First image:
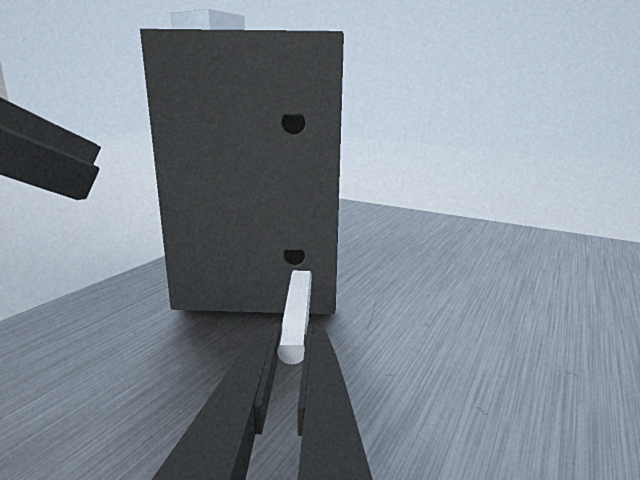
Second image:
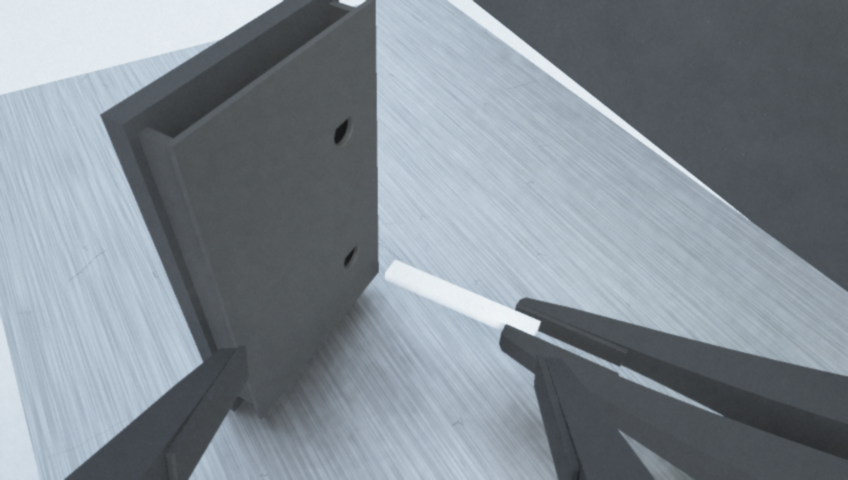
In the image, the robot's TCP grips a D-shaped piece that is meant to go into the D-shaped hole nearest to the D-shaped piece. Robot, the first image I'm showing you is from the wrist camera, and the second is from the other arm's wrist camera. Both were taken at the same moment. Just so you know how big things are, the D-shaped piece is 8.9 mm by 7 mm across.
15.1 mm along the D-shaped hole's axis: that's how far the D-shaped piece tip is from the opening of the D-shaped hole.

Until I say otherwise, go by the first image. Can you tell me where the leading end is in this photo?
(301, 276)
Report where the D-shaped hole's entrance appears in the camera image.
(294, 256)
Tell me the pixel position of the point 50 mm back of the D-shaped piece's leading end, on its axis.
(293, 334)
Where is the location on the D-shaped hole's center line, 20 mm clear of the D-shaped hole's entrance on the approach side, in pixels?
(290, 273)
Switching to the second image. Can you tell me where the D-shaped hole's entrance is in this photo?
(351, 257)
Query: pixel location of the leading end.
(390, 270)
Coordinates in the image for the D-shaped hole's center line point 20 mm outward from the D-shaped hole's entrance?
(395, 277)
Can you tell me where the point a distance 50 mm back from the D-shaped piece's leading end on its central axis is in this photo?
(508, 320)
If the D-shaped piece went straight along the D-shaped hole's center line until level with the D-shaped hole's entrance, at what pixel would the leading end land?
(358, 255)
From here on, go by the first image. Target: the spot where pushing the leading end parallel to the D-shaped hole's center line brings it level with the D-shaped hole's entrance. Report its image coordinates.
(303, 263)
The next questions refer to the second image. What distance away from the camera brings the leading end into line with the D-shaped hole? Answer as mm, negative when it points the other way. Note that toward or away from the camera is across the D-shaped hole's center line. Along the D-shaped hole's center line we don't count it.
-5.3
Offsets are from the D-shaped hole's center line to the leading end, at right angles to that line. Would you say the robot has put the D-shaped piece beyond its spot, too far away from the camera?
Yes
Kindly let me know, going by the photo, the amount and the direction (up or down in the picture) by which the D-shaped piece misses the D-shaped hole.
Up, 1.8 mm
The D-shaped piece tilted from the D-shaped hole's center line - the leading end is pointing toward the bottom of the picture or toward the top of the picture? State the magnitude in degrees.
down, 1 deg
